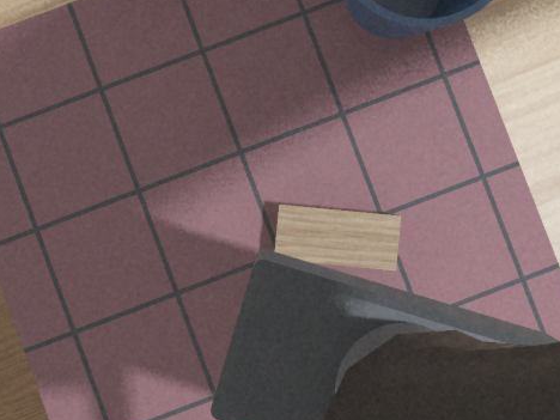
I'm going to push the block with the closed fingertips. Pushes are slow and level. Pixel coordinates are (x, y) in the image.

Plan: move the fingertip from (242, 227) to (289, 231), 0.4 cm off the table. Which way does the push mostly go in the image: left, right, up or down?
right

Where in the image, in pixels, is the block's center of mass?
(336, 236)

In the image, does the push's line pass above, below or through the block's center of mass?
Through it

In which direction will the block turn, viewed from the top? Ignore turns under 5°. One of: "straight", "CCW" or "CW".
straight
